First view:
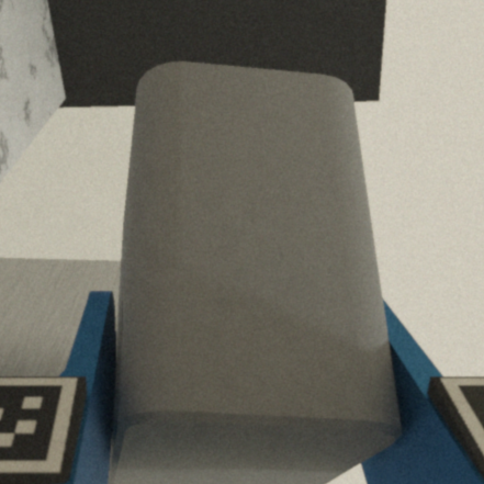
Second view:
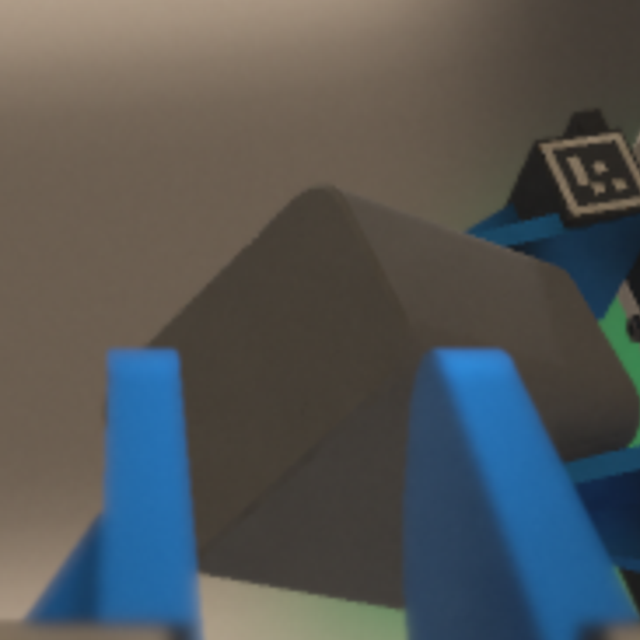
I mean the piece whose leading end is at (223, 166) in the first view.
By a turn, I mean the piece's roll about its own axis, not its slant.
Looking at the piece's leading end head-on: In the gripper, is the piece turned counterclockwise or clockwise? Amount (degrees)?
Counterclockwise, 6°
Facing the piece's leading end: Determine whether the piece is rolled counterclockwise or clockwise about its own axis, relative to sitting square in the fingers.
Counterclockwise
